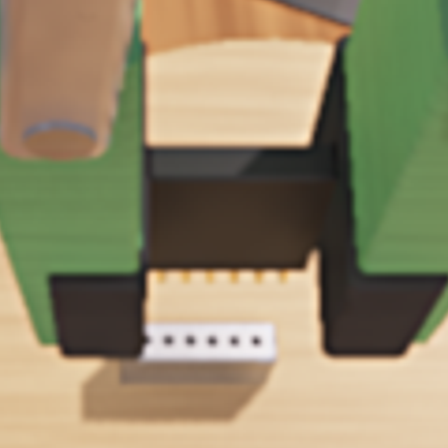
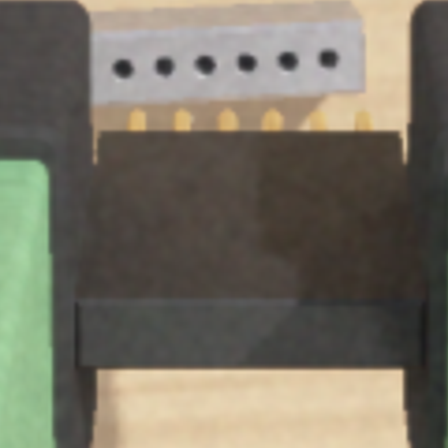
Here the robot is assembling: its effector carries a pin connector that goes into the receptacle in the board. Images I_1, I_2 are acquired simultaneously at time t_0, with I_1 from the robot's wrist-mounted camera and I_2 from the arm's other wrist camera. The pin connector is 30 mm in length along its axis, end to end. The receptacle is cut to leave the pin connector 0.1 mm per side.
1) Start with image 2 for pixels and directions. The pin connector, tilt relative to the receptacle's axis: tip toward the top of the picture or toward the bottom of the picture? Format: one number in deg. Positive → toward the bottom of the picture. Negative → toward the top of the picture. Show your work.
Tip at (250, 118)
30 mm back along its center line: (250, 332)
If it were straight, that would be at (311, 259)
The difference has a component of 72.6 px toward the bottom of the picture
At about 20.97 px/mm, that's 72.6 / 20.97 = 3.5 mm
Its tail end leans asin(3.5 / 30) = 7° that way, so its tip points toward the top of the picture
Answer: -7
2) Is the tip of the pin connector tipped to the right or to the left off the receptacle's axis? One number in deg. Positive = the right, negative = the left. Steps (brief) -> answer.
Tip at (250, 118)
30 mm back along its center line: (250, 332)
If it were straight, that would be at (311, 259)
The difference has a component of 60.2 px to the left
At about 21.55 px/mm, that's 60.2 / 21.55 = 2.8 mm
Its tail end leans asin(2.8 / 30) = 5° that way, so its tip points to the right
Answer: 5
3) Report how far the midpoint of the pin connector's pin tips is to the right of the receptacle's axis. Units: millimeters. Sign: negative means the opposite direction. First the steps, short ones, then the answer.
Tip at (250, 118), receptacle at (226, 65)
Gap along the axis ≈ 15.7 mm
Pushed straight in, it lands at (226, 63)
Its miss has a component of 0.2 px to the left
Scale that way ≈ 16.18 px/mm
Offset = 0.2 / 16.18 = 0.0 mm
Answer: 0.0
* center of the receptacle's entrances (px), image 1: (201, 340)
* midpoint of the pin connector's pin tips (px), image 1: (221, 279)
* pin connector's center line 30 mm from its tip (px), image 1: (241, 162)
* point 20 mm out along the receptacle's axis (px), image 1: (228, 261)
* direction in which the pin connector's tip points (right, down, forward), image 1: [0.01, 0.37, 0.93]
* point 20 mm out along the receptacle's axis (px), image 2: (257, 137)
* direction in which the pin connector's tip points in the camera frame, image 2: [0.00, -0.27, 0.96]
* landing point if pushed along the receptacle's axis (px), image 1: (201, 339)
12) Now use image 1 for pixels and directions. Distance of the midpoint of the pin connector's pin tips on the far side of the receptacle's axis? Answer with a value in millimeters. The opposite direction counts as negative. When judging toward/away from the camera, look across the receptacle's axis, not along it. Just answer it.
0.1
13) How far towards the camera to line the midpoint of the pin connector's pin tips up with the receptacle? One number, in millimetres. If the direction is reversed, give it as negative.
0.1
